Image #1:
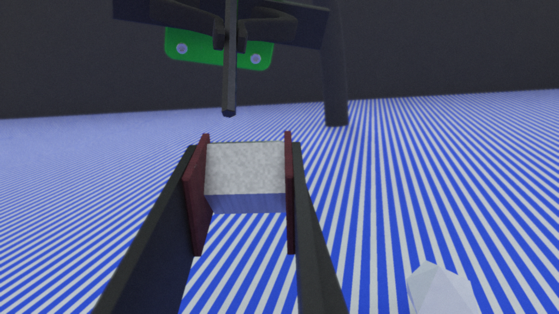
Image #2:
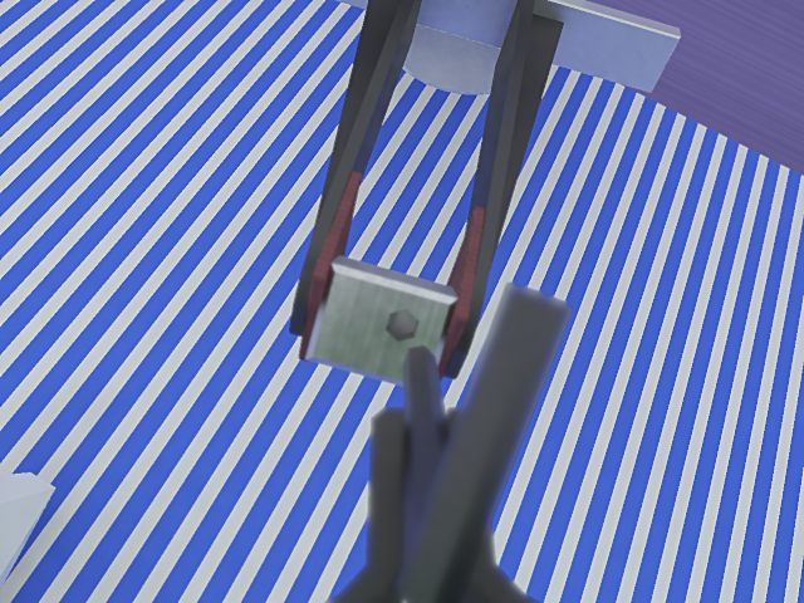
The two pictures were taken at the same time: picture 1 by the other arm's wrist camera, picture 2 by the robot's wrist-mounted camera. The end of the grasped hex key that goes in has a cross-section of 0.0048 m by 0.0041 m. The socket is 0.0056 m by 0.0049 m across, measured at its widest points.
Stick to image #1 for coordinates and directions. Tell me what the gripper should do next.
Turn the grasped hex key 2.8° counterclockwise, as seen from its tail end. Move the grasped hex key 3 mm right and 2 mm closer to the camera. Then guide it straight in.
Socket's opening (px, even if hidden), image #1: [237, 150]
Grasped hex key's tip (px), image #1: [228, 114]
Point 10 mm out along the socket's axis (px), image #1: [238, 120]
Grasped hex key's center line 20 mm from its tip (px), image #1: [230, 63]
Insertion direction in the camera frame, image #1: [0.01, 0.90, -0.43]
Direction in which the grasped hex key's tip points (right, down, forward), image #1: [0.03, 0.89, -0.45]
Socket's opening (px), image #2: [402, 325]
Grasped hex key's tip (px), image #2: [419, 359]
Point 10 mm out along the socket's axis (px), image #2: [401, 337]
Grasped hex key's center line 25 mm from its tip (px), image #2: [424, 415]
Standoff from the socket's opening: 13 mm
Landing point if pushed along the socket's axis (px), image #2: [418, 341]
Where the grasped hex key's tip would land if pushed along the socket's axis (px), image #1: [227, 153]

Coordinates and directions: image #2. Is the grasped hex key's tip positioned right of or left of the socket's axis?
Right

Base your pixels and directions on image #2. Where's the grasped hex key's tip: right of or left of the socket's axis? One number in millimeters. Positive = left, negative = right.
-3
